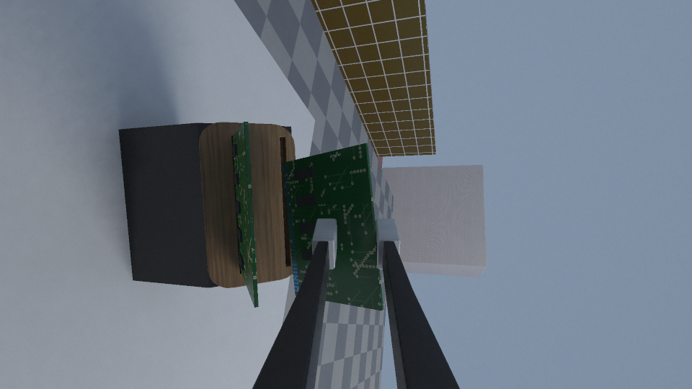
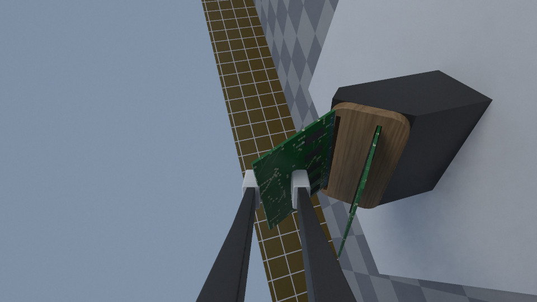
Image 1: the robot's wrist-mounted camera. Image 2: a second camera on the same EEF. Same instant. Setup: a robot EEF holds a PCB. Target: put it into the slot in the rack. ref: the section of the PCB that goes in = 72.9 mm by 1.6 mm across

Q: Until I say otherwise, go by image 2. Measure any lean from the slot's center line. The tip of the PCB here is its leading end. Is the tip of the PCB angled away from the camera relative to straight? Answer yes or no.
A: no
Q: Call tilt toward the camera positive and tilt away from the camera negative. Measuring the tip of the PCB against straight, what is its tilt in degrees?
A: +12°
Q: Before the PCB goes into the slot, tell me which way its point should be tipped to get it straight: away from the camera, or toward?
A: Away
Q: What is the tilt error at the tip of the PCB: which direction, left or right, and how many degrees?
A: Right, 24°
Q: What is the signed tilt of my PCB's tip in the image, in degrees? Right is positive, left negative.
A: 24°
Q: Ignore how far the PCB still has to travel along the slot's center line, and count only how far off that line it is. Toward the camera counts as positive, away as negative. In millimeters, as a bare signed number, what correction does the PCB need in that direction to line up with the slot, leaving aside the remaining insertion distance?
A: -13.6
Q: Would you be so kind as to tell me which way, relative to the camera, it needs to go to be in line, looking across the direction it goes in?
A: Away from the camera
